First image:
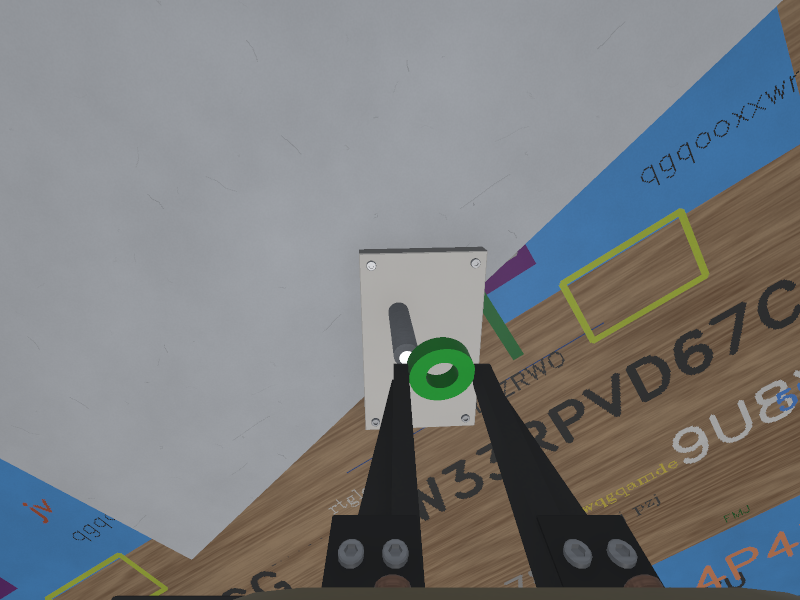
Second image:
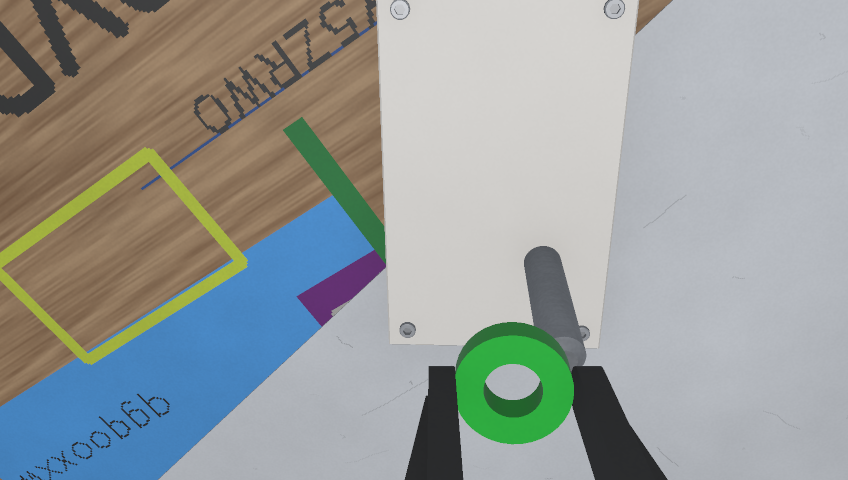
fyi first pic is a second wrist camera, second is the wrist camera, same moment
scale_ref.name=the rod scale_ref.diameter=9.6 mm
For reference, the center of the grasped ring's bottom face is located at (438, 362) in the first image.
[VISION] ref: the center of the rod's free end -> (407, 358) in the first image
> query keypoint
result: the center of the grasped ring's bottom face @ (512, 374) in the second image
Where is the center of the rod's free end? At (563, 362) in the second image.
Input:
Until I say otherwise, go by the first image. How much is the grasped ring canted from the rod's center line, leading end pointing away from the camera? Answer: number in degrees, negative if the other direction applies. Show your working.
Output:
If it were straight, the grasped ring would be seen about 31° from end-on
It's seen about 41° from end-on
Its rear end leans 41 - 31 = 10° away from the camera, so its leading end points towards the camera
Answer: -10

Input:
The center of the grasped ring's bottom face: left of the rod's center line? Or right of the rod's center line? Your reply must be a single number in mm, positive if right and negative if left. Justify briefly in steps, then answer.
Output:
Leading end at (438, 362), rod at (407, 358)
Gap along the axis ≈ 4.5 mm
Pushed straight on, it lands at (436, 356)
Its miss has a component of 28.5 px right
Scale that way ≈ 2.73 px/mm
Offset = 28.5 / 2.73 = 10.4 mm
Answer: 10.4

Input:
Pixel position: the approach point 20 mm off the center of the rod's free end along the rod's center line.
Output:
(412, 388)

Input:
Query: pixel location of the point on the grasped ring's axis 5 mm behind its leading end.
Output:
(441, 372)

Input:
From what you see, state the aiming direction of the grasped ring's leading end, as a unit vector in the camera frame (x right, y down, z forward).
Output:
[-0.10, -0.49, 0.87]

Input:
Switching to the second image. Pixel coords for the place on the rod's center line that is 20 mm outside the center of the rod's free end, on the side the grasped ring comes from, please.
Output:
(578, 427)

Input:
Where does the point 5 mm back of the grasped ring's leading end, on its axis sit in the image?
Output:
(512, 386)

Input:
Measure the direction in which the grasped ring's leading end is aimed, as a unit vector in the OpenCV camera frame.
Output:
[0.10, -0.27, 0.96]

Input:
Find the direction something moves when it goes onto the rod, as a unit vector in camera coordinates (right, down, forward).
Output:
[0.05, -0.43, 0.90]

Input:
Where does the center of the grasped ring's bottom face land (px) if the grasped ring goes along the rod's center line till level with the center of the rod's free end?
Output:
(511, 361)

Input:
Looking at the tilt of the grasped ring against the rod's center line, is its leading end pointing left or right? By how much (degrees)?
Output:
Right, 1°
